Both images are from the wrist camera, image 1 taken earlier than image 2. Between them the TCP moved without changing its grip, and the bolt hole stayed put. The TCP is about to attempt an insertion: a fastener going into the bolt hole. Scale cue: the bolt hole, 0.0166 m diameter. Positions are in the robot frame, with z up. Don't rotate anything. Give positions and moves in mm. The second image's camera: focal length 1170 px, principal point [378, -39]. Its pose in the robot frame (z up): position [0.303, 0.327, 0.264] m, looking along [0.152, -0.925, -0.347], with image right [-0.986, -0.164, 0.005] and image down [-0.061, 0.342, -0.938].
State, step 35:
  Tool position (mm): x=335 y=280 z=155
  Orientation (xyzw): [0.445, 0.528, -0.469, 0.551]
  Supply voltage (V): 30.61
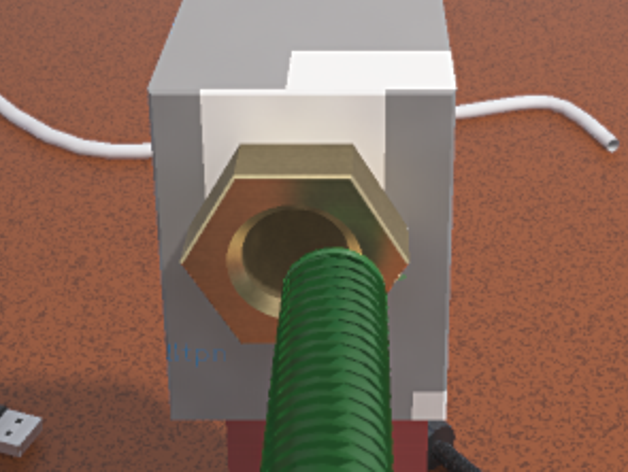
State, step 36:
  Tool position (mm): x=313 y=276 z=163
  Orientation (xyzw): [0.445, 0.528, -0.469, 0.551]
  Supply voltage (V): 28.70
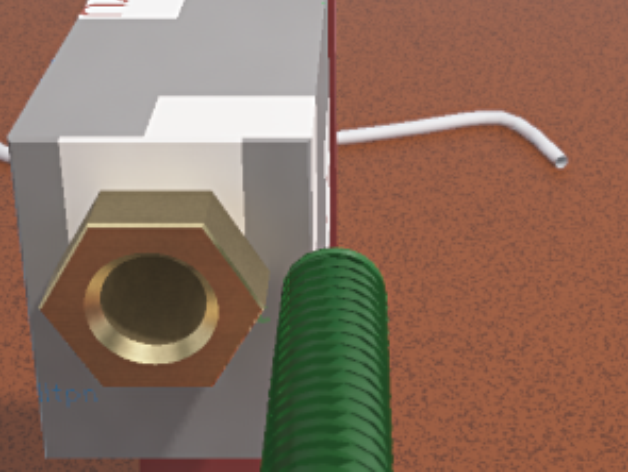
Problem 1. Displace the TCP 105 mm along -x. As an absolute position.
x=208 y=276 z=163
